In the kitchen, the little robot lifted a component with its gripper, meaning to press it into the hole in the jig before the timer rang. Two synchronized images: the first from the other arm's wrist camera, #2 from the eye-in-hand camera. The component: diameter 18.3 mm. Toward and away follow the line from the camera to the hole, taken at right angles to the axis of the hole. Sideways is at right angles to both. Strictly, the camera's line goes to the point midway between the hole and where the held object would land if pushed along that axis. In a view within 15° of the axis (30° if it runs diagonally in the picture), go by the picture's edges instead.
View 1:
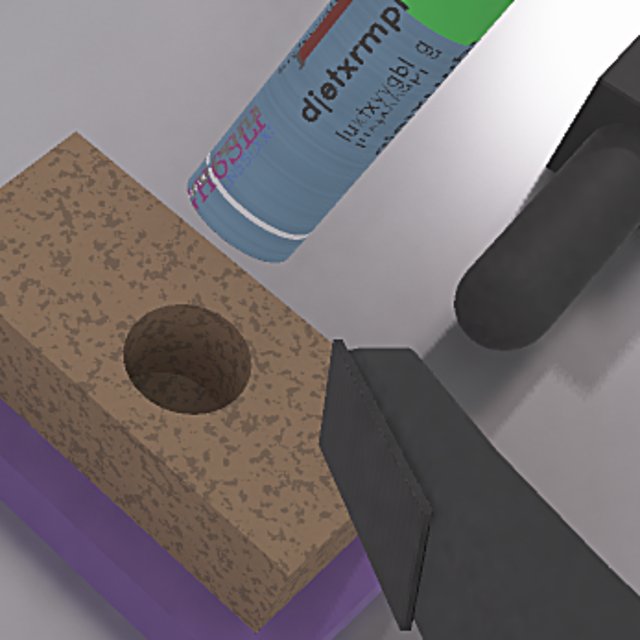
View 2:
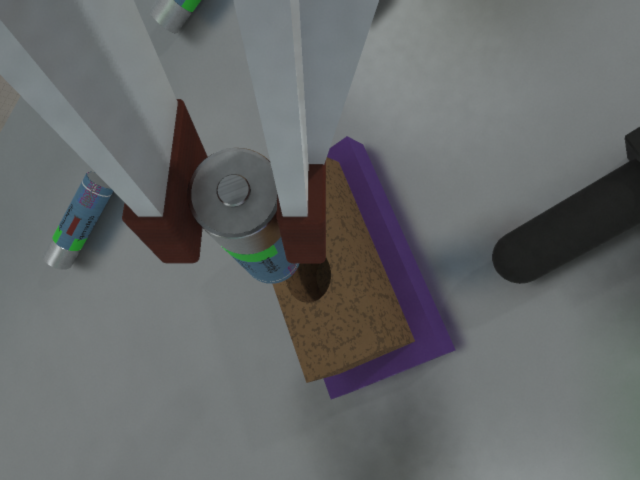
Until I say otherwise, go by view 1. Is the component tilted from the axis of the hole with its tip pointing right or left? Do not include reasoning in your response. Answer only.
Left
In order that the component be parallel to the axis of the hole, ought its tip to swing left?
No
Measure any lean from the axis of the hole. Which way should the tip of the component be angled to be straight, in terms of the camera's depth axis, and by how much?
Away from the camera, 27°
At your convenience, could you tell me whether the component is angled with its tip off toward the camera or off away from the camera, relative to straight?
Toward
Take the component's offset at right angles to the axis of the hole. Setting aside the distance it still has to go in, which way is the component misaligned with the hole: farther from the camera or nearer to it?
Farther
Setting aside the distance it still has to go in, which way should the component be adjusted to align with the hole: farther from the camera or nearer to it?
Nearer
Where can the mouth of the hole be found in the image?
(187, 358)
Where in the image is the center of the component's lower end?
(237, 219)
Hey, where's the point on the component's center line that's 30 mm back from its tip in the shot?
(373, 56)
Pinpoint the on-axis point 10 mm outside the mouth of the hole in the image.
(198, 324)
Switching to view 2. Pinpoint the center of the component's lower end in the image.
(272, 255)
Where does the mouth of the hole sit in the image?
(307, 275)
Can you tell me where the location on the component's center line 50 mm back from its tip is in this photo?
(246, 212)
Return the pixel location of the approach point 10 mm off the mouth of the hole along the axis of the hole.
(291, 274)
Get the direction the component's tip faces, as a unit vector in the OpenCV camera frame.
[0.02, 0.22, 0.98]
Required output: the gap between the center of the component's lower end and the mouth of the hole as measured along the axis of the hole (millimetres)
27.4 mm
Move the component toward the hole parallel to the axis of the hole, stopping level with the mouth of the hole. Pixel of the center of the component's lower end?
(319, 259)
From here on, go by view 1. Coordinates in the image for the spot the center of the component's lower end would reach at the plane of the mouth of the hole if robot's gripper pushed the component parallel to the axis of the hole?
(202, 321)
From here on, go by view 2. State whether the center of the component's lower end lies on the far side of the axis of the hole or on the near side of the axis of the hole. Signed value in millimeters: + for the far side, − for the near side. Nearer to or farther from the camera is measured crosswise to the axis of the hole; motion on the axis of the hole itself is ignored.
-4.6
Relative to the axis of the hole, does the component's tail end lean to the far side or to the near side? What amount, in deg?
Near side, 31 degrees
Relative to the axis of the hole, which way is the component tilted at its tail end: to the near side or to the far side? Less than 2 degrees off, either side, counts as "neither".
Near side
